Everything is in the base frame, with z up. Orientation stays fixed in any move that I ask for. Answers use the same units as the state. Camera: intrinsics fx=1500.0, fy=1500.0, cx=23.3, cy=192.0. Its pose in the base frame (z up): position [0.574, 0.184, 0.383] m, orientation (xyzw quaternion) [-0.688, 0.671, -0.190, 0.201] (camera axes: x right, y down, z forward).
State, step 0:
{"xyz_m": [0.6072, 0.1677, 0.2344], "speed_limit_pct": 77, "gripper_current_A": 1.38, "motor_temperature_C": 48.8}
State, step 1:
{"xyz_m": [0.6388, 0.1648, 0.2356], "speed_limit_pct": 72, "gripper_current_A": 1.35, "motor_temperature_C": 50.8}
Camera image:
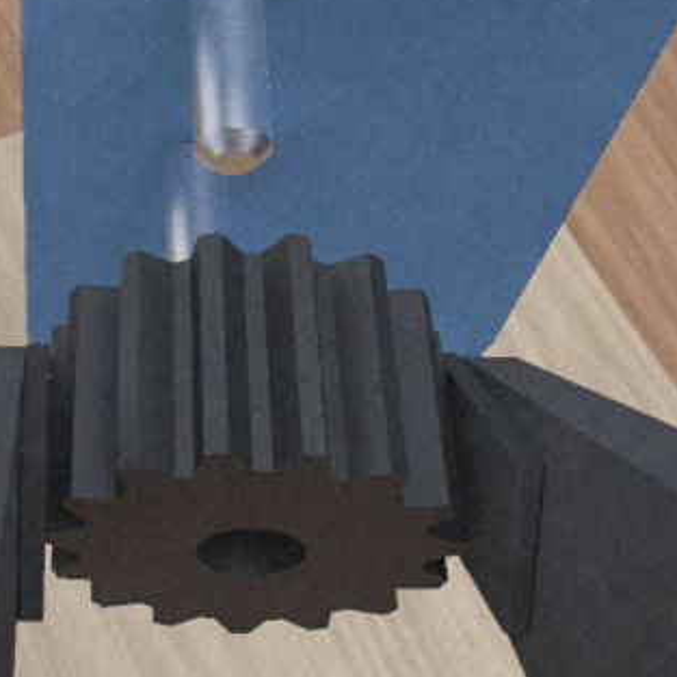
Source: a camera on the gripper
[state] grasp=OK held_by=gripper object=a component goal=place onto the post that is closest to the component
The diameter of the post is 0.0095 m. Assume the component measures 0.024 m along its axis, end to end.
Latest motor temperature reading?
50.8 C

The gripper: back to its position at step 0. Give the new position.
[0.6072, 0.1677, 0.2344]
